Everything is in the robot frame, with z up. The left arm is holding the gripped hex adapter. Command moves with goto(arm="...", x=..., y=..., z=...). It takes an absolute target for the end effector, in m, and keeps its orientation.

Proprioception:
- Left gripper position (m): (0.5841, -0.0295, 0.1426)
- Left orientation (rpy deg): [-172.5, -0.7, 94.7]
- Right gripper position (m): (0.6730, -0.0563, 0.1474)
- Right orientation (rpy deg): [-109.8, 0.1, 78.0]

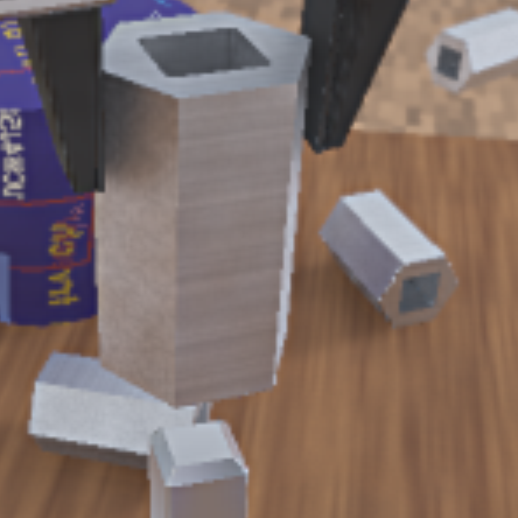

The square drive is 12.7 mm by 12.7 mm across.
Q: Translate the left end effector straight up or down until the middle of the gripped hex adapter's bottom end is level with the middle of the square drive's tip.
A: goto(arm="left", x=0.5841, y=-0.0295, z=0.1263)
